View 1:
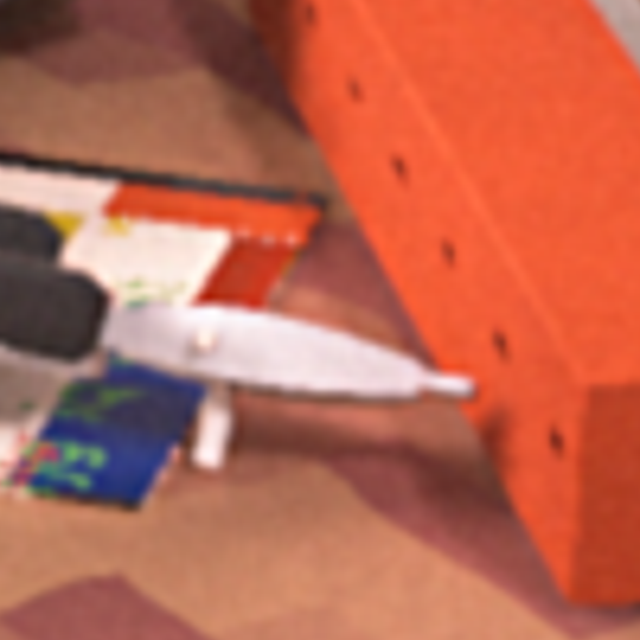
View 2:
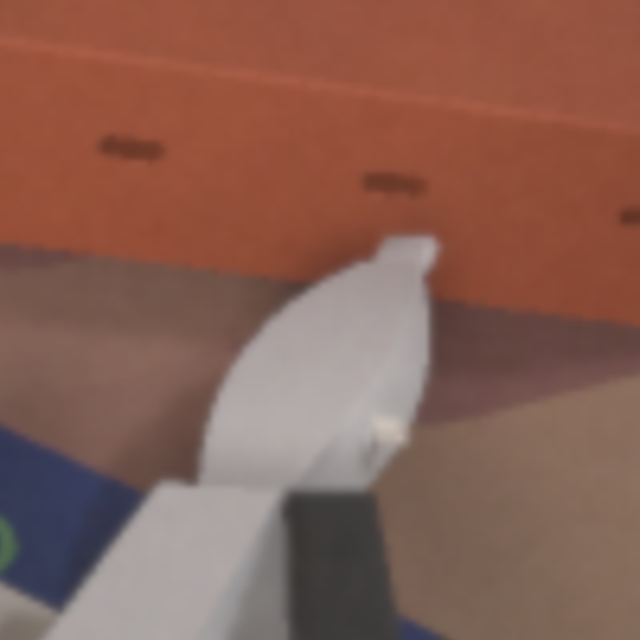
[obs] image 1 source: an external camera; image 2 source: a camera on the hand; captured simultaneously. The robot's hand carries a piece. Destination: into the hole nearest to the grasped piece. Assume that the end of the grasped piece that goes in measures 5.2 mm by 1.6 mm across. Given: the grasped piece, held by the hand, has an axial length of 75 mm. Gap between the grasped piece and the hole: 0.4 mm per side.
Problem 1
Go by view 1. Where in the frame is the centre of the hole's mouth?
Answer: x=500, y=347
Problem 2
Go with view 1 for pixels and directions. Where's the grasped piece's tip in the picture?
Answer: x=473, y=392
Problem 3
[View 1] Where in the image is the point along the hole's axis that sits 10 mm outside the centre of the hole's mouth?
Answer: x=401, y=350
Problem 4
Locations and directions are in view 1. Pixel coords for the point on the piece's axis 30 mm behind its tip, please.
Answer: x=180, y=342
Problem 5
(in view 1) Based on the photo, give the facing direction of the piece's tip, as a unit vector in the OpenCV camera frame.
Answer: [0.98, 0.15, -0.15]
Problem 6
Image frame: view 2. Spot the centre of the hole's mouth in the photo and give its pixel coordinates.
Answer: x=394, y=185
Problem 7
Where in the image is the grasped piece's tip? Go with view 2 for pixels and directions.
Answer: x=412, y=244
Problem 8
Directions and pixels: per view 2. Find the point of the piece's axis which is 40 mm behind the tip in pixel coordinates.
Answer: x=227, y=550
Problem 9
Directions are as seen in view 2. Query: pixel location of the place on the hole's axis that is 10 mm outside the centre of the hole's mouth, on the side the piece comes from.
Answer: x=407, y=267
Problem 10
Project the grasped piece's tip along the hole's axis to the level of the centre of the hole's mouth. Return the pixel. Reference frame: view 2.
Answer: x=408, y=220
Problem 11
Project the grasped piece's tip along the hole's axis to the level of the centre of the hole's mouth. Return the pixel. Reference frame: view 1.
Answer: x=502, y=391
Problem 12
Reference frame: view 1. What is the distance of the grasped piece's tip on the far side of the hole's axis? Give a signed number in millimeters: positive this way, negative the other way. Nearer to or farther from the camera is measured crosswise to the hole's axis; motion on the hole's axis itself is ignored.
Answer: -0.4
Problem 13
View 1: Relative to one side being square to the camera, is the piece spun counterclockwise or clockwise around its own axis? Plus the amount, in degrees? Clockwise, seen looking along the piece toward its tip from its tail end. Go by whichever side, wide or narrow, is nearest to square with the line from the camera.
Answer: Unclear from this view: probably between 37.0° clockwise and 19.0° counterclockwise. A closer look or another angle would help.
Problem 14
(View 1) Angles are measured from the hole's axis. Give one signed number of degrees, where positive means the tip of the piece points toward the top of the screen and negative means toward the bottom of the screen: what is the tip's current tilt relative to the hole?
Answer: -11.2
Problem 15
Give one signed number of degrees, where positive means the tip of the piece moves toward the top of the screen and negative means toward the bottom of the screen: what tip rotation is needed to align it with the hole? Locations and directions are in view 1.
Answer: 11.2
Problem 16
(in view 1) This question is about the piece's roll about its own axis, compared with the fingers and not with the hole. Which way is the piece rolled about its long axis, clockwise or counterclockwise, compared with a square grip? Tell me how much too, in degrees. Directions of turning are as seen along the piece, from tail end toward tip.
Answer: Can't tell exactly from this view: probably between 11.0° counterclockwise and 40.0° counterclockwise. A closer look or another angle would help.
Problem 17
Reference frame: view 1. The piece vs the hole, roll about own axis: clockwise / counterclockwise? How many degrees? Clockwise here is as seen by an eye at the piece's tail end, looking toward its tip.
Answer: Hard to tell from this view: probably between 18.0° counterclockwise and 47.0° counterclockwise. A closer look or another angle would help.
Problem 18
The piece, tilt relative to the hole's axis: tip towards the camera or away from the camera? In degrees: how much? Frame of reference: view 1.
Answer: Towards, 24.7°
